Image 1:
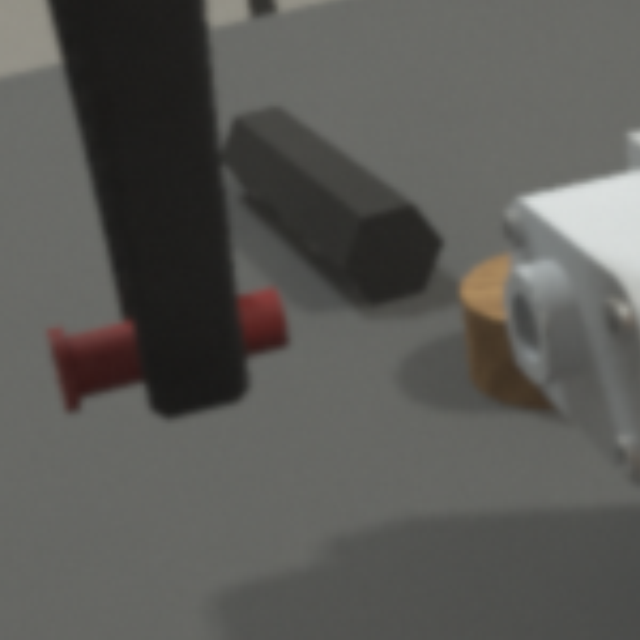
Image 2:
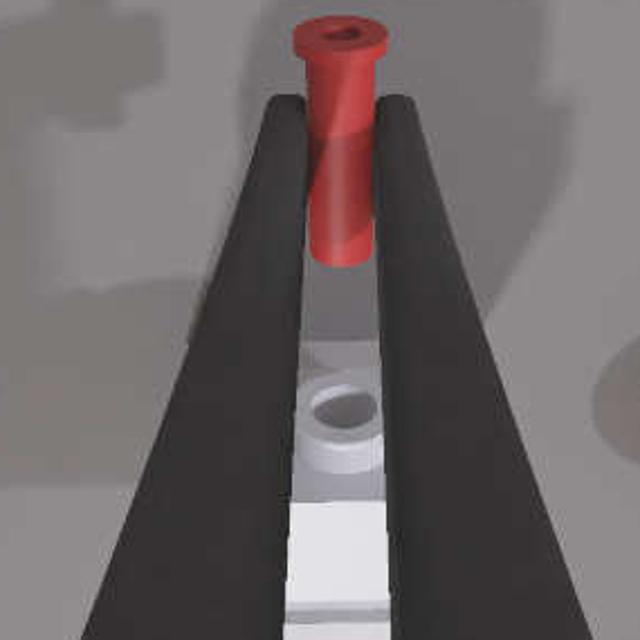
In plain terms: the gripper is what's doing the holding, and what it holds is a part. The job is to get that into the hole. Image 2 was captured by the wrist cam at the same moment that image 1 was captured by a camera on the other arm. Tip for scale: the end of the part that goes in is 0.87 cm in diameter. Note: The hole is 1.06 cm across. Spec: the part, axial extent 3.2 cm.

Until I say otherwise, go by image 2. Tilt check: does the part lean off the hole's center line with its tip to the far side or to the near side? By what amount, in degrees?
0 degrees
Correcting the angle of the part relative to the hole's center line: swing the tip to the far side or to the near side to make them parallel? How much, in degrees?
0 degrees
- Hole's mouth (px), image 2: (344, 406)
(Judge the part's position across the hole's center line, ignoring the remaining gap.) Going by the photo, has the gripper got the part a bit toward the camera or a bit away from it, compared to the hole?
A bit toward the camera, 11.4 mm.
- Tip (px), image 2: (341, 249)
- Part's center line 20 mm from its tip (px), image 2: (340, 117)
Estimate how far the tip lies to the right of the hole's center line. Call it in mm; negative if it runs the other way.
-0.5
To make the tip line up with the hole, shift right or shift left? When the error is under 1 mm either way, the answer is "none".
none
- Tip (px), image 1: (280, 317)
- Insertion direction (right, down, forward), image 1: [0.94, -0.22, 0.24]
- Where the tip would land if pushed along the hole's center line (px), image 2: (340, 455)
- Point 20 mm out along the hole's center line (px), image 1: (399, 359)
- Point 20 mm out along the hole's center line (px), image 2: (344, 302)
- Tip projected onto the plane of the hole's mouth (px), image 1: (521, 259)
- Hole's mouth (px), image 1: (525, 327)
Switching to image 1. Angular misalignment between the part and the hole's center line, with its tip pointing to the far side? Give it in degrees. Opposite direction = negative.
0
